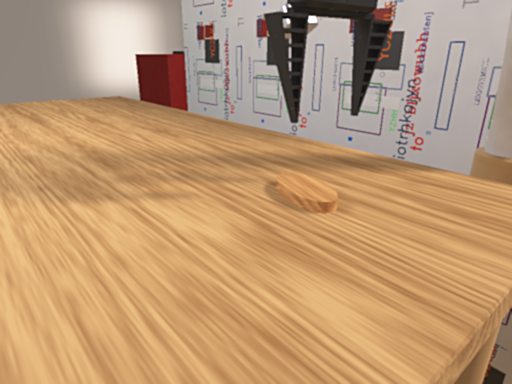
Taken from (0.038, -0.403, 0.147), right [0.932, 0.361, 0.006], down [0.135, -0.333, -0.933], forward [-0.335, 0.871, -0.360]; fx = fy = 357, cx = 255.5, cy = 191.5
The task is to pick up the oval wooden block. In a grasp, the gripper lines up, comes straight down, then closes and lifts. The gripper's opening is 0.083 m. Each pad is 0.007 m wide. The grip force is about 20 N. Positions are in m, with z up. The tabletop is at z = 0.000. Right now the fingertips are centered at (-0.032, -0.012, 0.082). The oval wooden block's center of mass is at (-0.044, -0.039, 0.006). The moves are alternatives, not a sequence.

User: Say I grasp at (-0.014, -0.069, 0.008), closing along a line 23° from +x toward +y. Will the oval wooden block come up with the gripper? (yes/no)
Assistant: no

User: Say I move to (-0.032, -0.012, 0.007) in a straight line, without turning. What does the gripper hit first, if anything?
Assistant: The oval wooden block

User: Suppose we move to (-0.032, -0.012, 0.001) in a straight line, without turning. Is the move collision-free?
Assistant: No

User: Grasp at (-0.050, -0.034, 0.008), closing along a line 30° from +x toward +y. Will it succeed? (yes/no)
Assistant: yes

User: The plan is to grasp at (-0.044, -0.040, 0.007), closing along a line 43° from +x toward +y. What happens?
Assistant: It's held firmly, and lifts cleanly.

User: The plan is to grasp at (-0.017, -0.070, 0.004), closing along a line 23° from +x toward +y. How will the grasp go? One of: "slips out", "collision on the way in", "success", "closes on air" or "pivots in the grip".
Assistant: slips out
